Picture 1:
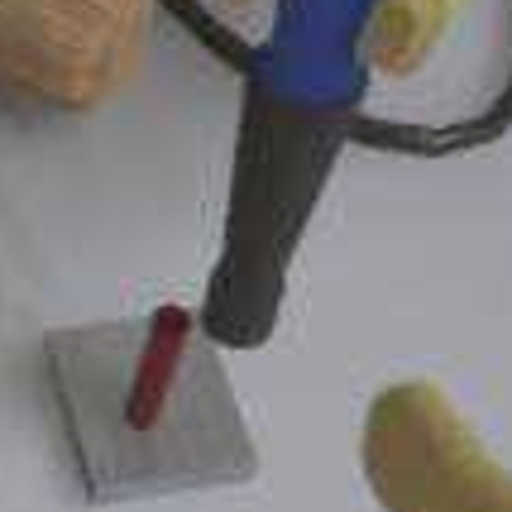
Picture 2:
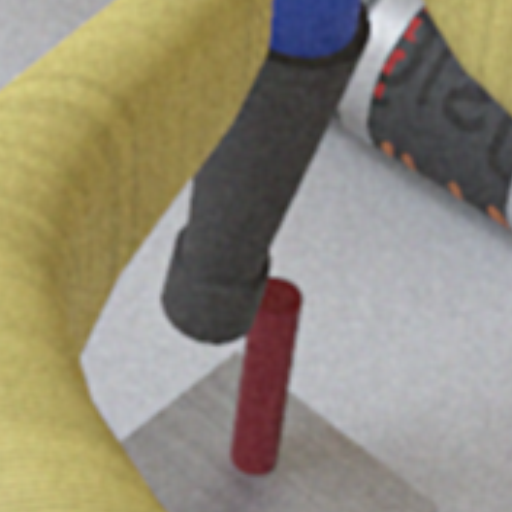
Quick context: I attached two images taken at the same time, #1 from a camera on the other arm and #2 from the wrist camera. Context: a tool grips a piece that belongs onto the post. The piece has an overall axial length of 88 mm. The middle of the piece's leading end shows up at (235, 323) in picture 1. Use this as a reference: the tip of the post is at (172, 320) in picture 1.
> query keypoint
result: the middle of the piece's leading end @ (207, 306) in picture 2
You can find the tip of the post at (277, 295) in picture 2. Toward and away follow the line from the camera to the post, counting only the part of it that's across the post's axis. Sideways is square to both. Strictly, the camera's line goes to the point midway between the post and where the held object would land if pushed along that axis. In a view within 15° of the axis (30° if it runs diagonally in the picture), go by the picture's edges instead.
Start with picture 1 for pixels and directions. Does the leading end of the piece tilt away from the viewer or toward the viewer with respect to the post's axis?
toward

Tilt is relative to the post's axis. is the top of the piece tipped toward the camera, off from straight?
no

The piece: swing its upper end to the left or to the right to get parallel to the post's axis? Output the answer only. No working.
right

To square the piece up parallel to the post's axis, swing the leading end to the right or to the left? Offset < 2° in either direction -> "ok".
left

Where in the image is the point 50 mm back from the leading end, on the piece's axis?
(319, 32)

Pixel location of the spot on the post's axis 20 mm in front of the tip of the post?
(201, 235)

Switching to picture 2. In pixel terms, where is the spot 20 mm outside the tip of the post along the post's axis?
(297, 160)

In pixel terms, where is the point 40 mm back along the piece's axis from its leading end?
(283, 46)

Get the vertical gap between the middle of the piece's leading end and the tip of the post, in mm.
1.6 mm

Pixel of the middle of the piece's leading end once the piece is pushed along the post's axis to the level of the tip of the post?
(206, 316)

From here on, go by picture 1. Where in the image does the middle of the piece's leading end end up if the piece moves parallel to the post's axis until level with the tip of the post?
(233, 330)
